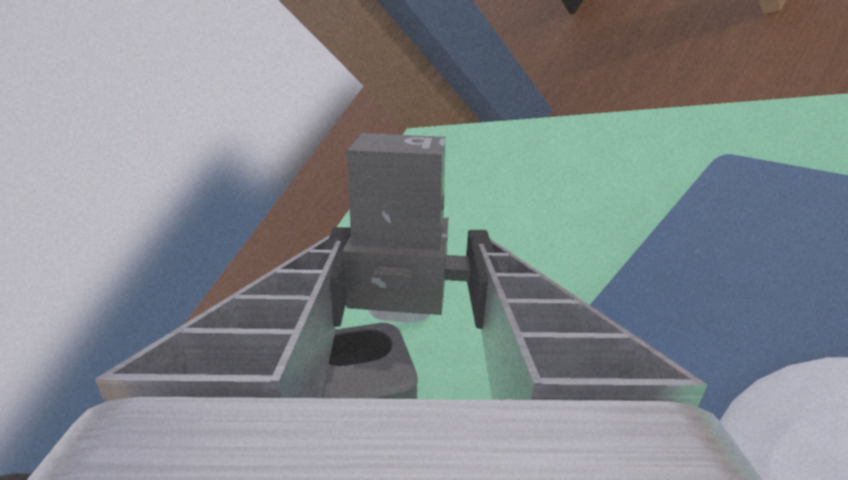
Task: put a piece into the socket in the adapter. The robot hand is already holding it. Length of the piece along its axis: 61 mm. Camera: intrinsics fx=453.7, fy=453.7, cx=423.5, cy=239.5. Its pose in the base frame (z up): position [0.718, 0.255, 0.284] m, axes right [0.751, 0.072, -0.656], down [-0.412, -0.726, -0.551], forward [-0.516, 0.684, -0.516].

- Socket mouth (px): (355, 346)
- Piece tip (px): (400, 309)
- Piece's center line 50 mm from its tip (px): (399, 176)
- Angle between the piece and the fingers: 90°
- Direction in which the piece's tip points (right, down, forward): [-0.02, 0.89, 0.45]
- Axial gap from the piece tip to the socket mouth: 12 mm
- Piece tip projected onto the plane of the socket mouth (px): (400, 335)

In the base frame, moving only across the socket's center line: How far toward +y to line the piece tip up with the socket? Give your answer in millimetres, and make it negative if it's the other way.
-7

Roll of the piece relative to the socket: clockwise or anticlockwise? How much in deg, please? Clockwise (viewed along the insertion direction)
Clockwise, 22°

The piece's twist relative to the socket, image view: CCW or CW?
CW

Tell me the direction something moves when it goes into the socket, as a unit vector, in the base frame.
[-0.62, -0.35, -0.70]

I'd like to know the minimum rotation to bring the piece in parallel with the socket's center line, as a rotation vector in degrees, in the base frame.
[-1, 0, 1]

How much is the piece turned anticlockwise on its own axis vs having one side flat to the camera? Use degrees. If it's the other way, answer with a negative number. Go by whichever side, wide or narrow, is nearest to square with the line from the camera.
-8

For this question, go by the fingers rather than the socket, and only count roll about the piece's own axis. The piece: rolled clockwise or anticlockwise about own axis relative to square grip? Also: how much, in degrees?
Clockwise, 6°

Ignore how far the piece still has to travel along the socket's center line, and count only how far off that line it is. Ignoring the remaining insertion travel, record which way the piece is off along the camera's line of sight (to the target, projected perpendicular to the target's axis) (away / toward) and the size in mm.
Away, 5 mm

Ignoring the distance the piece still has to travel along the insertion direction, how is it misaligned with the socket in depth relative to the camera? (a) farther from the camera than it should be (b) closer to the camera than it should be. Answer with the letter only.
a
